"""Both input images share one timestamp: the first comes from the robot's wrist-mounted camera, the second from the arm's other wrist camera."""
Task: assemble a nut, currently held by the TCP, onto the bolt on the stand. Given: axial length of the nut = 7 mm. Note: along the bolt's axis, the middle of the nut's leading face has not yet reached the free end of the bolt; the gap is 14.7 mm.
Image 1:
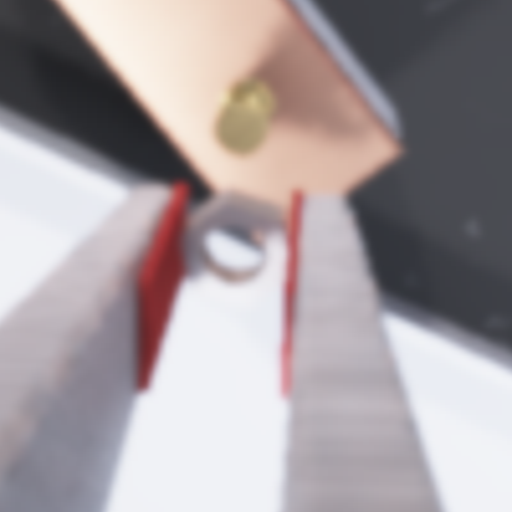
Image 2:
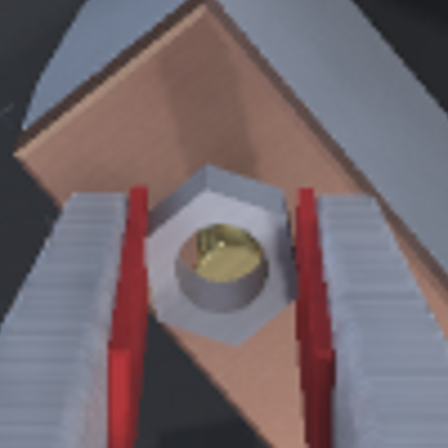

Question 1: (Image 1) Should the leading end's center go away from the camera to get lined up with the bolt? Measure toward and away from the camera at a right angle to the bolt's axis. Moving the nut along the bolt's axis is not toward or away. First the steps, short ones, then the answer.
Image 1: leading end at (239, 238), bolt at (240, 131)
Image 2: leading end at (221, 238), bolt at (233, 282)
Let g be the gap along the axis, d the offset away from image 1's camera, and s the offset to the right in image 1
s ≈ 3.3 mm
In image 1 it looks 13.5 mm out along the axis: 0.26 g + 0.96 d - 0.04 s = 13.5
In image 2 it looks -3.9 mm out along the axis: 0.4 g - 0.9 d - 0.2 s = -3.9
Solving: g = 14.8 mm, d = 10.2 mm
Answer: No
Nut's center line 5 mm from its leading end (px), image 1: (236, 251)
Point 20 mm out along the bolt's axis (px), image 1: (228, 172)
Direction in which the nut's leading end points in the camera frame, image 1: [-0.02, -0.28, 0.96]
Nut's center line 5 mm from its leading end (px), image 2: (221, 260)
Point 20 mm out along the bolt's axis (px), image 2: (234, 374)
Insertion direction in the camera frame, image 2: [0.00, -0.16, 0.99]
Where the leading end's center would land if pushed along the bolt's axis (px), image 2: (222, 181)
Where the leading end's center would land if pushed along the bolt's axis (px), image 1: (246, 203)

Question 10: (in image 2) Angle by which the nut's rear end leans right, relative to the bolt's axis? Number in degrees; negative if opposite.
0

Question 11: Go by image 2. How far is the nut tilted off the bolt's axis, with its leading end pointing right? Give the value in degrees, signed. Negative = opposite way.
0
